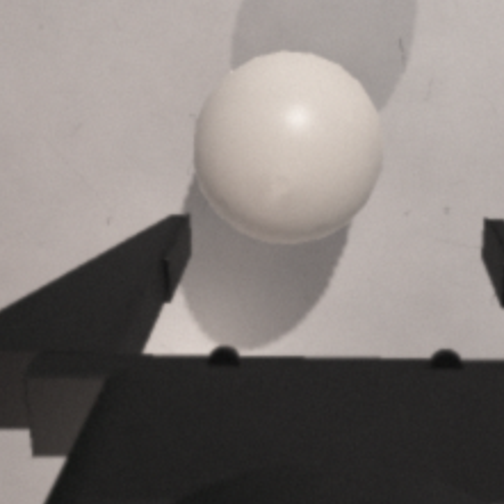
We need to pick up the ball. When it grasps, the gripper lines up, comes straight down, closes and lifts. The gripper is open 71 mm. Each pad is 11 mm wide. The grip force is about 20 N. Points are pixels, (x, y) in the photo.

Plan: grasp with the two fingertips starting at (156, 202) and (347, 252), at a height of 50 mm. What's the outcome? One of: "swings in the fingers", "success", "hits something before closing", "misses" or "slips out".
slips out
